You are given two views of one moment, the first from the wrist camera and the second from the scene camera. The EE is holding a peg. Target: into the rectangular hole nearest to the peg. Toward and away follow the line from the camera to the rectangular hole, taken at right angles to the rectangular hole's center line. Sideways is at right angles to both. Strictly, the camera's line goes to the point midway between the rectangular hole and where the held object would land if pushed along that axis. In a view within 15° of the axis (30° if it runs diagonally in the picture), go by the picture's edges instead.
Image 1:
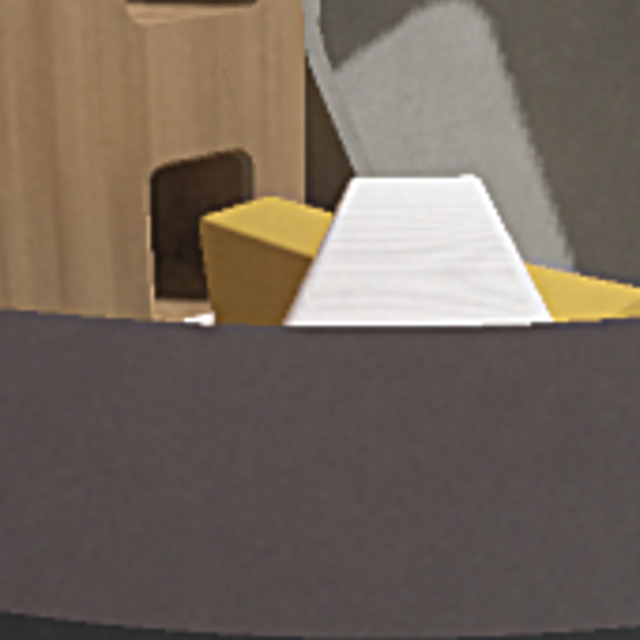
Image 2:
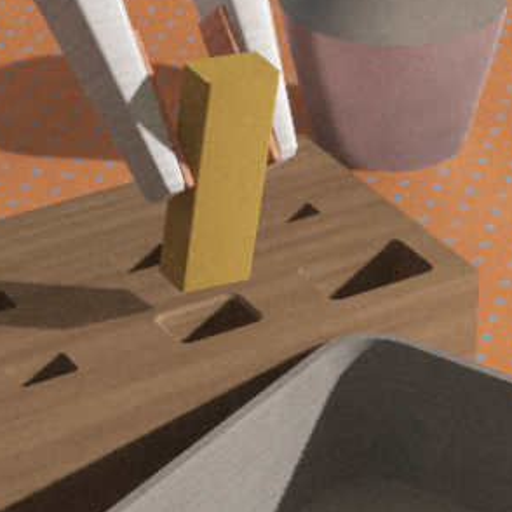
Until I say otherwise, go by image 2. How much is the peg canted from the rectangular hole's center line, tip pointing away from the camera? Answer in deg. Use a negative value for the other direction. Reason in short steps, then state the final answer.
If it were straight, the peg would be seen about 60° from end-on
It's seen about 60° from end-on
Its tail end leans 60 - 60 = 0°
Answer: 0
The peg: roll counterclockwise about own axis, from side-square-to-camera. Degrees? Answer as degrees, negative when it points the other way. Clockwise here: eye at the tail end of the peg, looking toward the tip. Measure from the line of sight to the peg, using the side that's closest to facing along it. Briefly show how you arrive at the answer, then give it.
Across its tip, its midline runs from (169, 281) to (238, 267)
Square to the camera, that would run from (163, 268) to (244, 280)
So it's rolled about 35° counterclockwise
Answer: 35
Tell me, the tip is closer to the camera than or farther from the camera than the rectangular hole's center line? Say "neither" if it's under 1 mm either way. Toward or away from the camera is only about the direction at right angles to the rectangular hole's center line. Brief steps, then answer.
Image 2: tip at (204, 274), rectangular hole at (208, 317)
Image 1: tip at (248, 283), rectangular hole at (203, 243)
Let g be the gap along the axis, d the offset away from image 2's camera, and s the offset to the right in image 2
s ≈ -0.8 mm
In image 2 it looks 9.3 mm out along the axis: 0.85 g + 0.52 d = 9.3
In image 1 it looks 6.3 mm out along the axis: 0.62 g - 0.76 d - 0.19 s = 6.3
Solving: g = 10.6 mm, d = 0.6 mm
Answer: neither
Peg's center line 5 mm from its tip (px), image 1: (277, 294)
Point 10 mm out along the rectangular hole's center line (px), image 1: (252, 275)
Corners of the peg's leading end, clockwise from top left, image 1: (198, 218), (276, 193), (296, 341), (220, 371)
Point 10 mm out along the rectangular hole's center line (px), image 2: (207, 277)
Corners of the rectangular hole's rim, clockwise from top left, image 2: (155, 317), (234, 293), (261, 318), (182, 342)
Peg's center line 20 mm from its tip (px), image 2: (215, 192)
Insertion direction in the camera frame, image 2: [0.00, 0.79, 0.61]
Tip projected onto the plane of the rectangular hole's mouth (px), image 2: (205, 316)
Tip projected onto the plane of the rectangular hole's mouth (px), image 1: (196, 248)
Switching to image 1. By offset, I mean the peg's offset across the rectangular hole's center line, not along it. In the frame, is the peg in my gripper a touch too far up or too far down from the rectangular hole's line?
down
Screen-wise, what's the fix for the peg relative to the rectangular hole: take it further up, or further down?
Take it further up on the screen.
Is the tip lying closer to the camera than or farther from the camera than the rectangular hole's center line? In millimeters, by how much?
0.4 mm closer
